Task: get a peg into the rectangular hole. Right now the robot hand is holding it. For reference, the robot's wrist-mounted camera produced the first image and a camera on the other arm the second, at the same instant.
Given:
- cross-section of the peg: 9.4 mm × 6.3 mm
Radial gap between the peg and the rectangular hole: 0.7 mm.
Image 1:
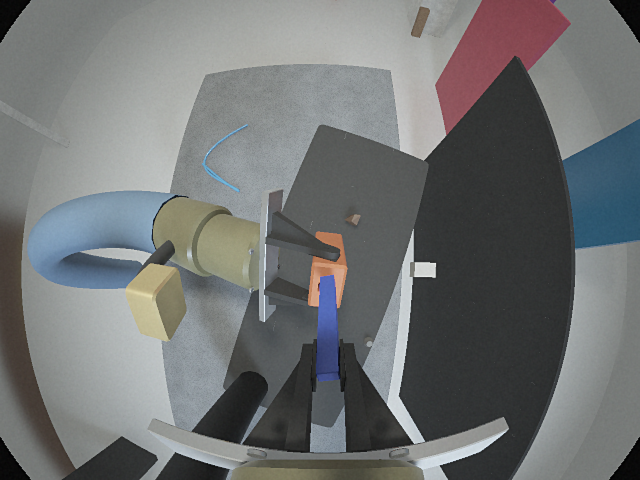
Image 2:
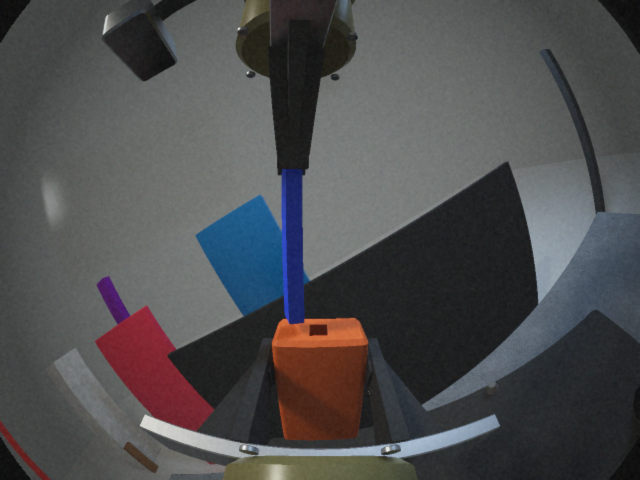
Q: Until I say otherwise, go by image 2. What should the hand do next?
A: Roll the peg 18° clockwise, as seen from its rear end. Shift the peg 10 mm to the right and 1 mm nearer to the camera. Then push it straight in.
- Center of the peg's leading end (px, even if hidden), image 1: (327, 279)
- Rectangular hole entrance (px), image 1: (325, 287)
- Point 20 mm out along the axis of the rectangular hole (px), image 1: (325, 304)
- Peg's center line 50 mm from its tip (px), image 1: (328, 331)
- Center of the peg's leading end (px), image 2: (294, 319)
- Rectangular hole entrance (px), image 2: (318, 329)
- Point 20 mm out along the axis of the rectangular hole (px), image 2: (317, 285)
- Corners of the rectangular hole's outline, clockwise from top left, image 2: (309, 324), (326, 324), (328, 335), (309, 335)
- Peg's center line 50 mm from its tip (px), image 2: (291, 197)
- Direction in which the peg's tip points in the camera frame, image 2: [0.01, 1.00, 0.08]
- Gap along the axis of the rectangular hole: 5 mm
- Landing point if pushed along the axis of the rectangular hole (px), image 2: (294, 329)
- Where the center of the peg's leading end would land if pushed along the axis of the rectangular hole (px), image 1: (327, 275)
